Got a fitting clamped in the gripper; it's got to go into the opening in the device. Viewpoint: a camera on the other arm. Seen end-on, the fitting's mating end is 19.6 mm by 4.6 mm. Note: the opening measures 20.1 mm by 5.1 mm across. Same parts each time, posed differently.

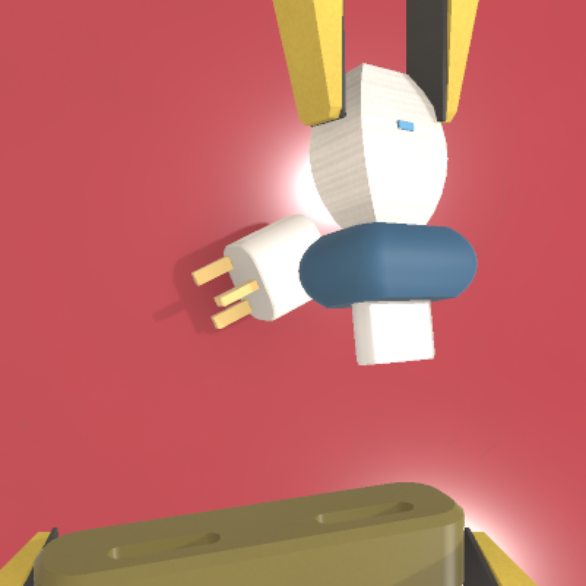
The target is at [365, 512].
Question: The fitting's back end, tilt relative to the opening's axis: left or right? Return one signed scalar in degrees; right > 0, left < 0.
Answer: -4

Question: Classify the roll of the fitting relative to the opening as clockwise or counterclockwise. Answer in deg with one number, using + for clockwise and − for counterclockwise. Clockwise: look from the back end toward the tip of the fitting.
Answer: -20

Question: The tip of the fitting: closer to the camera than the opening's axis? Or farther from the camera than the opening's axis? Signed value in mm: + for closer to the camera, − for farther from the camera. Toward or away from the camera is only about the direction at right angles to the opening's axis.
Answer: -7.4

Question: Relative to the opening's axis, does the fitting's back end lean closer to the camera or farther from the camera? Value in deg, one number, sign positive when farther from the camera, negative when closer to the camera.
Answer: +10

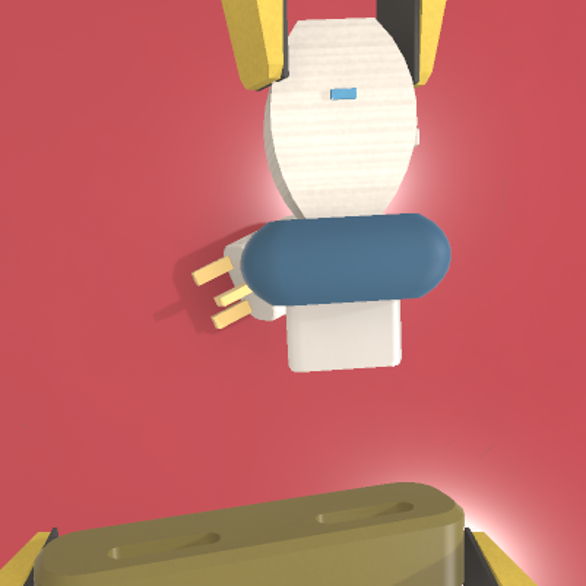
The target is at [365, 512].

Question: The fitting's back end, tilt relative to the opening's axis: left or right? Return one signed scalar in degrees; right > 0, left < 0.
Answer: -1

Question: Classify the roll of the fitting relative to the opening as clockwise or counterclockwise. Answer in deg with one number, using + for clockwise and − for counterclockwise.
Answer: +12

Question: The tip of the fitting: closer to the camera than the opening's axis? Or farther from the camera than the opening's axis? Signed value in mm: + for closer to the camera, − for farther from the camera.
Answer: +8.5

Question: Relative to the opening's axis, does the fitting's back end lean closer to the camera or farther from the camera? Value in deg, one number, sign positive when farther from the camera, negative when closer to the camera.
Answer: +2

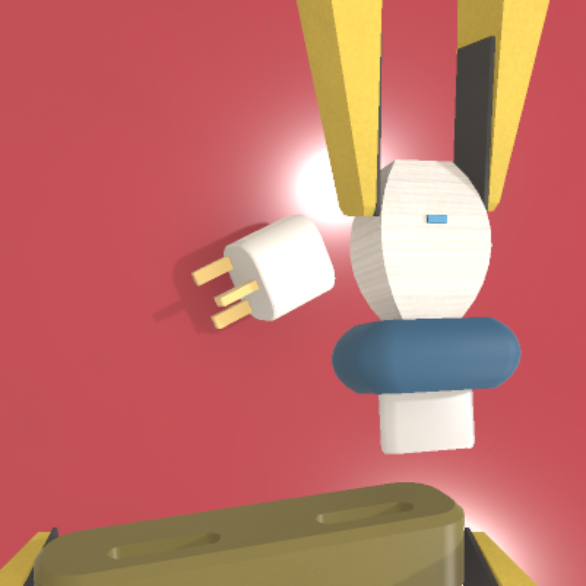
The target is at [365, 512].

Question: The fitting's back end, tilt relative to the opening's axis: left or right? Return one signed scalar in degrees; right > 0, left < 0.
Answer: -2

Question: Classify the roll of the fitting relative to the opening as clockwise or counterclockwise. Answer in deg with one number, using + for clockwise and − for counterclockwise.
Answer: 0

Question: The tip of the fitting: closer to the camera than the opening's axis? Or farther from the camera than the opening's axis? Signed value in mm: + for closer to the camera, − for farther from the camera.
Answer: -6.2

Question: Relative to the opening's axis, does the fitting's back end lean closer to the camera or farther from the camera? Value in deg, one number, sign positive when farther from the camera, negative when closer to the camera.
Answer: +11

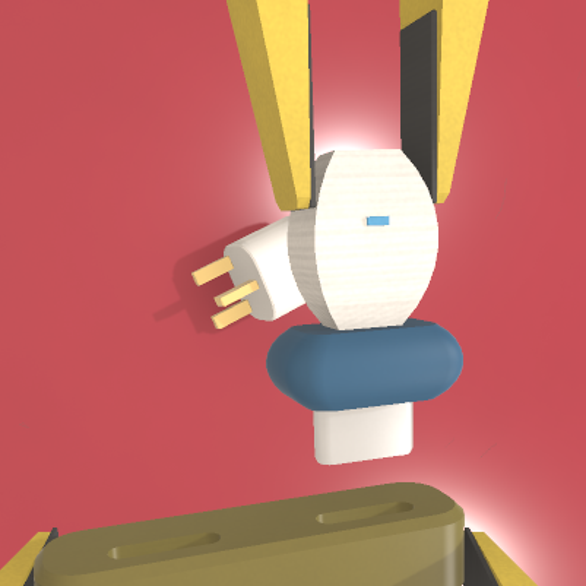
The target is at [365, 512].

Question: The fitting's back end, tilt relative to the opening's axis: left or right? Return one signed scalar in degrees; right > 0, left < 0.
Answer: 0

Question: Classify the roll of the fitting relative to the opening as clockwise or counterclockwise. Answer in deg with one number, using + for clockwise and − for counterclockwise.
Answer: 0

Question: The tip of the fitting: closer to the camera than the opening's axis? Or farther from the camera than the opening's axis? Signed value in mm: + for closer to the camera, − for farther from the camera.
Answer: 0.0

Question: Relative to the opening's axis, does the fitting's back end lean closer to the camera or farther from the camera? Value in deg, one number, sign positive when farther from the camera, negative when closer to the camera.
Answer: 0

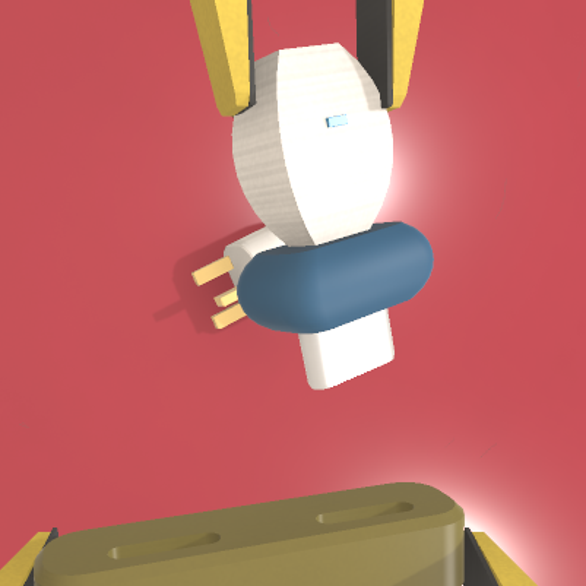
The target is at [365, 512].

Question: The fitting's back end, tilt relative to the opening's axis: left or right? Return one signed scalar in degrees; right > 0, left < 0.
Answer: -8

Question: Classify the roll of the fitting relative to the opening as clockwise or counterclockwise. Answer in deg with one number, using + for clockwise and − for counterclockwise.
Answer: -17

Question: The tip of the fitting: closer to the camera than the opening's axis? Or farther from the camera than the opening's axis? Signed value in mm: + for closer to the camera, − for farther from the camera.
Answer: +0.7

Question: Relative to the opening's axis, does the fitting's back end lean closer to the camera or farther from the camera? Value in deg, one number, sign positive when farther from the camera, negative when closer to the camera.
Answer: -6
